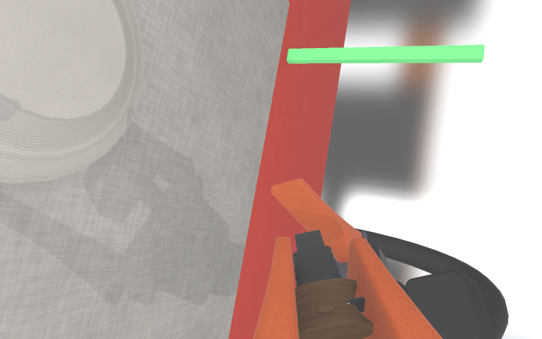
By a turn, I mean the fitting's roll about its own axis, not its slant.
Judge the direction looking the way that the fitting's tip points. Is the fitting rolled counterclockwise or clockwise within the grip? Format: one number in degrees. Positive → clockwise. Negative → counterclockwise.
-13
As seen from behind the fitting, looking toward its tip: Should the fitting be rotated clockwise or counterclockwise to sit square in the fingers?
clockwise
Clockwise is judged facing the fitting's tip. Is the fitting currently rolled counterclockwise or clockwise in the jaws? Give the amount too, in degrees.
13° clockwise
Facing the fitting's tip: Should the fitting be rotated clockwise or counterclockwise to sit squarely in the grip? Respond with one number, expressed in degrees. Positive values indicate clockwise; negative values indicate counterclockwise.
-13
